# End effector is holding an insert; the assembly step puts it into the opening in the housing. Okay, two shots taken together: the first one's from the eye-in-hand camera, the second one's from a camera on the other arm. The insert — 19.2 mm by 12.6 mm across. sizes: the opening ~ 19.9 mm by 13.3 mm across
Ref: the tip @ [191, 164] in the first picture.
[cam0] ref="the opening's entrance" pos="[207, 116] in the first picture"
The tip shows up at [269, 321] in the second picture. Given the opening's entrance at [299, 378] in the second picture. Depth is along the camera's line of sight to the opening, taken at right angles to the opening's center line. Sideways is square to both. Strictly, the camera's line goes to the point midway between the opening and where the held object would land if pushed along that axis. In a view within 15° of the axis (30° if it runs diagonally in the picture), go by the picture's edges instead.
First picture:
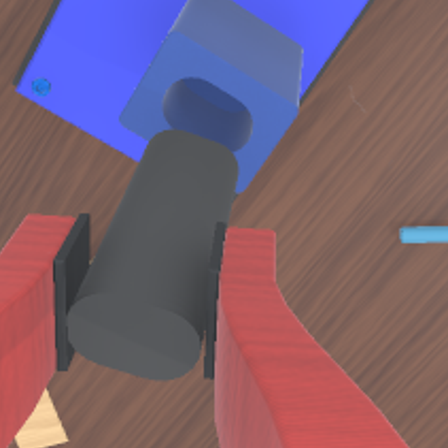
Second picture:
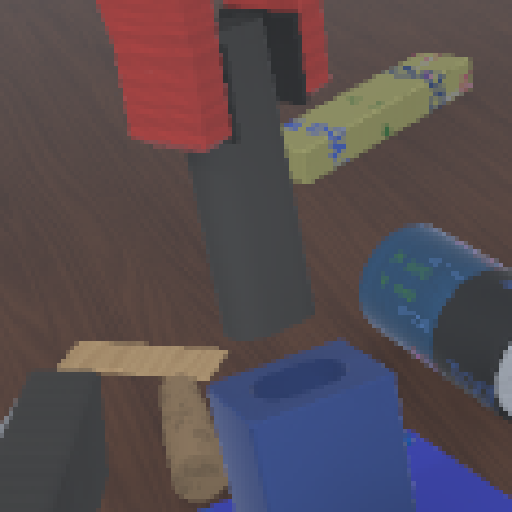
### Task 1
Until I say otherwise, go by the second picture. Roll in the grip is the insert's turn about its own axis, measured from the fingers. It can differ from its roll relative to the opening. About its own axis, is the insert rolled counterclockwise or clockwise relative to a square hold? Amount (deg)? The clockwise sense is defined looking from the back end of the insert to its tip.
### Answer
15° clockwise

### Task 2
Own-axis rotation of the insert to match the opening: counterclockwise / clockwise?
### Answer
Clockwise

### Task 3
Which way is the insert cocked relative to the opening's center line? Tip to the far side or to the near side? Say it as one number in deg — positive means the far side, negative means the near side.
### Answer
0

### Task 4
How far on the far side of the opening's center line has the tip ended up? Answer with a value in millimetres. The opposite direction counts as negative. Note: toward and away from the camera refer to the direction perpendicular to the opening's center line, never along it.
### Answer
5

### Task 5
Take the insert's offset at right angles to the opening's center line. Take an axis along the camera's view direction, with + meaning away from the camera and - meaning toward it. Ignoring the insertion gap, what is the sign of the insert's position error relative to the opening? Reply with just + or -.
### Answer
+

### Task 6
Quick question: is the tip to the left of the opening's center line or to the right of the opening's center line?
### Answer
Left

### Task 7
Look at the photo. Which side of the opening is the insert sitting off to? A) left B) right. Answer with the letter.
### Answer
A

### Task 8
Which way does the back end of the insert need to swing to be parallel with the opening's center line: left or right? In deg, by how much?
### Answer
0°

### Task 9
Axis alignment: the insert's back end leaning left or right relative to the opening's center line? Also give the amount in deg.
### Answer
0°

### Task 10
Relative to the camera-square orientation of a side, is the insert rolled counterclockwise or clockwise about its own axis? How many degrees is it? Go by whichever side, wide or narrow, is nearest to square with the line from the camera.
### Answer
33° counterclockwise
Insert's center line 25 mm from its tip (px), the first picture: [171, 226]
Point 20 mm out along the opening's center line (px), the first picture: [194, 157]
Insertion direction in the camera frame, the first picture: [0.03, -0.47, 0.88]
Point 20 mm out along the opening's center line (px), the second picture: [280, 283]
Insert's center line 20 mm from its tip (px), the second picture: [250, 223]
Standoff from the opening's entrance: 11 mm
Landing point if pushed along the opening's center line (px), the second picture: [280, 372]
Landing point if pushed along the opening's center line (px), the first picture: [199, 141]

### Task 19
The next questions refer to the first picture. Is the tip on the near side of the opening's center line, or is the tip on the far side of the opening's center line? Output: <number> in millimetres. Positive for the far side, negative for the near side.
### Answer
6
